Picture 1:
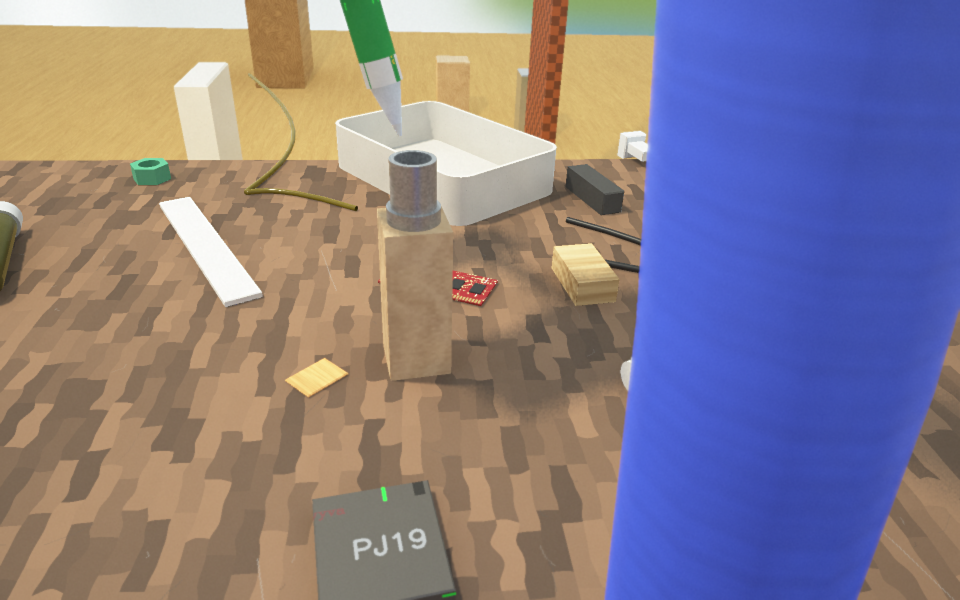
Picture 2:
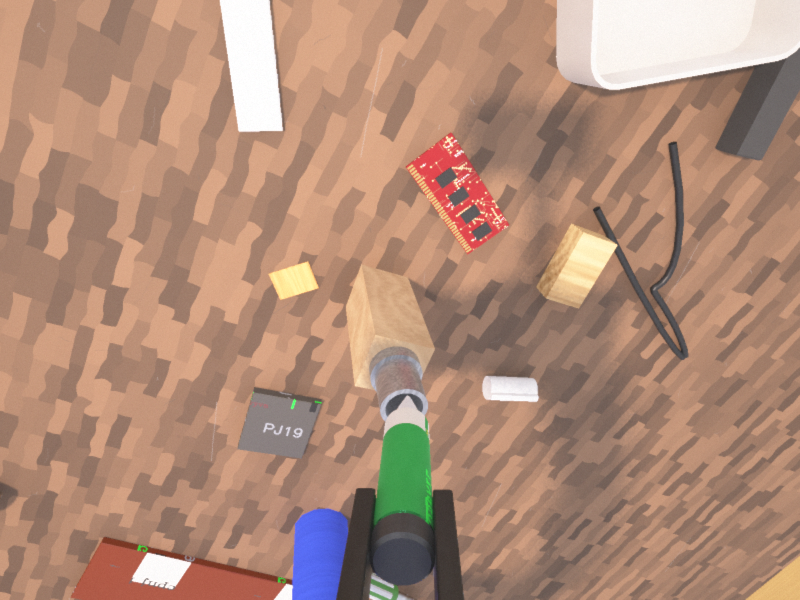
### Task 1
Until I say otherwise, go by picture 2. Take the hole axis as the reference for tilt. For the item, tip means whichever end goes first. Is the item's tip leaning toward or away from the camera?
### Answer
It's leaning away from the camera.

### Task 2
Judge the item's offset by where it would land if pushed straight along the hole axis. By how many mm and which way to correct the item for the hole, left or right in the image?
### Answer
3 mm left

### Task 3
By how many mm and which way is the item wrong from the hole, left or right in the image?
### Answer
3 mm right

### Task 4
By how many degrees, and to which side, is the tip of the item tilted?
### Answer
8° to the right

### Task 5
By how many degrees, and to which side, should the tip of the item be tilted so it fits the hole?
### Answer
8° to the left

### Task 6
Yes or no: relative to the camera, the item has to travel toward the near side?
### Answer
No

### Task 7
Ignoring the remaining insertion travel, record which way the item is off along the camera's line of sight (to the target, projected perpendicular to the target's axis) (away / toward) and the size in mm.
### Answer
Toward, 12 mm

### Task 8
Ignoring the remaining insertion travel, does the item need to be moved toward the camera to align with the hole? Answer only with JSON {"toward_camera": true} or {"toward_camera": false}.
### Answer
{"toward_camera": false}
